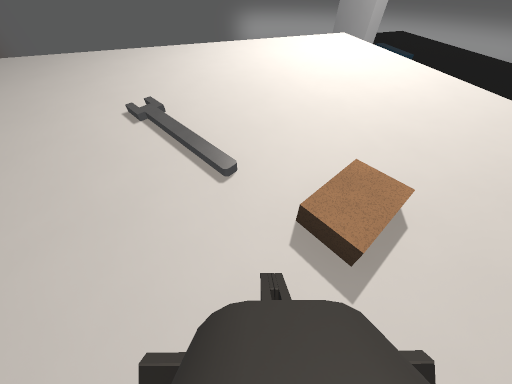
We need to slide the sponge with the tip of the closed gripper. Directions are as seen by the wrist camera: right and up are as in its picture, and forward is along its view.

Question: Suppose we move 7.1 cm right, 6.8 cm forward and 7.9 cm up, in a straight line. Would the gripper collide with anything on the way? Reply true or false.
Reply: true

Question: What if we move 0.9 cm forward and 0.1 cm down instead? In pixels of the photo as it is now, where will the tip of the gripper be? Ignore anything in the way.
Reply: (270, 281)

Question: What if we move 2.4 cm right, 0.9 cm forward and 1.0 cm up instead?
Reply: (301, 267)
